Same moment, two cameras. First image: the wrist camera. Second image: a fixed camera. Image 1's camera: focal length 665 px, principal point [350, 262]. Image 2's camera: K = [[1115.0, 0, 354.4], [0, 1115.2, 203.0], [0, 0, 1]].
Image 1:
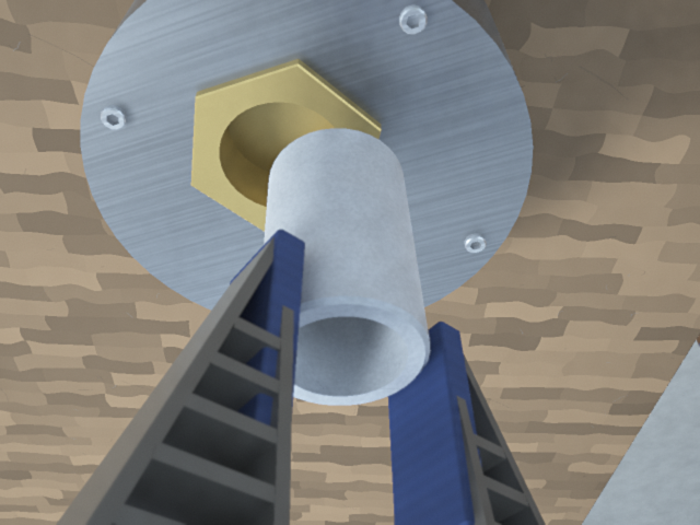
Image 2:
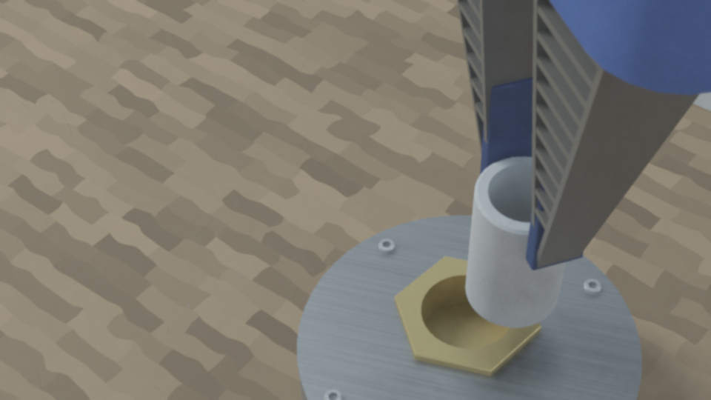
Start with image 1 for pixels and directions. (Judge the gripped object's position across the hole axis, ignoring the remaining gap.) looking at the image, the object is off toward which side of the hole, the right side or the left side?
the right side
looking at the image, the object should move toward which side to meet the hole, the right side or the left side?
the left side
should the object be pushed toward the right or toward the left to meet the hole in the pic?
toward the left
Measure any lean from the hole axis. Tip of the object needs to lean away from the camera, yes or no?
Yes
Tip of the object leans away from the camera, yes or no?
No
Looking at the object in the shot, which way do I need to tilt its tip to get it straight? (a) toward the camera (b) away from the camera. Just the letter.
b
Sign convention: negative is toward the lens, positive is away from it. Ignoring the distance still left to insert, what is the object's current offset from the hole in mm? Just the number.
-6
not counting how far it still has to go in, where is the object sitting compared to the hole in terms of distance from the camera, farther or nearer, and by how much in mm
nearer, 6 mm
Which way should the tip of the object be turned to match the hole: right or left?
Right
